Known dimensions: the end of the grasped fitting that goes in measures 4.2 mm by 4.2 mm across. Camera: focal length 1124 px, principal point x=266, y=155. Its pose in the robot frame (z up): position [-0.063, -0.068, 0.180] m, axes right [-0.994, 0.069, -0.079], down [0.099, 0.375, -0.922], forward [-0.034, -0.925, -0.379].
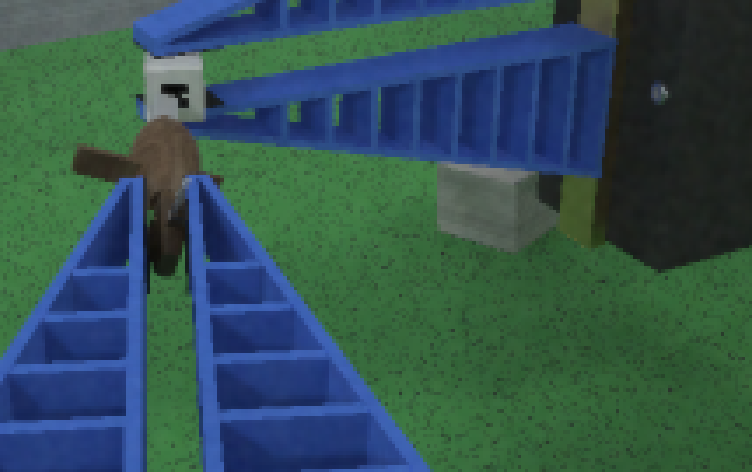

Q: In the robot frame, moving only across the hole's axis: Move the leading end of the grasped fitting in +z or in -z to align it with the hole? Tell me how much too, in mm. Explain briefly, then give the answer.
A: Move right ≈ 2.2 mm, along [-1.00, -0.02, -0.08]
Move away from the camera ≈ -0.8 mm, along [0.08, -0.01, -1.00]
z: 2.2 × -0.08 + -0.8 × -1.0 = 0.6 mm
Final answer: +z, 0.6 mm
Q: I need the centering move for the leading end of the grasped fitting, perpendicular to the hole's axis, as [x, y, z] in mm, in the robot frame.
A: [-2.2, 0.0, 0.7]
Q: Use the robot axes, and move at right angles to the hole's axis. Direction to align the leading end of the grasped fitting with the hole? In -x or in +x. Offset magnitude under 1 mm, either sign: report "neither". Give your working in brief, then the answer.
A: Move right ≈ 2.2 mm, along [-1.00, -0.02, -0.08]
Move away from the camera ≈ -0.8 mm, along [0.08, -0.01, -1.00]
x: 2.2 × -1.0 + -0.8 × 0.08 = -2.3 mm
Final answer: -x
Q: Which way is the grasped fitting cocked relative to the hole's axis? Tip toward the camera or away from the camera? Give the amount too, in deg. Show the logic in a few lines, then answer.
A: If it were straight, the grasped fitting would be seen about 20° from end-on
It's seen about 32° from end-on
Its tail end leans 32 - 20 = 12° away from the camera, so its tip points toward the camera
Final answer: toward, 12°
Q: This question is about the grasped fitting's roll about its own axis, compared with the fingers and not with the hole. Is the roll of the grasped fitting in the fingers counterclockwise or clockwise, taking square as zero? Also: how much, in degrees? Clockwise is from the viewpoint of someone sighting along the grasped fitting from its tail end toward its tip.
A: Can't tell exactly from this view: somewhere between 36° clockwise and 3° counterclockwise. I'd look again from closer, or from another side.
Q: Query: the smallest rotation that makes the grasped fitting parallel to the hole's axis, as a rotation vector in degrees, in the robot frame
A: [12, 0, 1]
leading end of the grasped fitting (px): x=163, y=103
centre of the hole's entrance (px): x=174, y=96
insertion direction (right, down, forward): [-0.09, -0.39, 0.92]
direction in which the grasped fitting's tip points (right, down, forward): [-0.09, -0.57, 0.82]
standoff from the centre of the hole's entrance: 1.4 mm
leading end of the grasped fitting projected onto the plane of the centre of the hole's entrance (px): x=163, y=101
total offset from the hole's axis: 2.3 mm
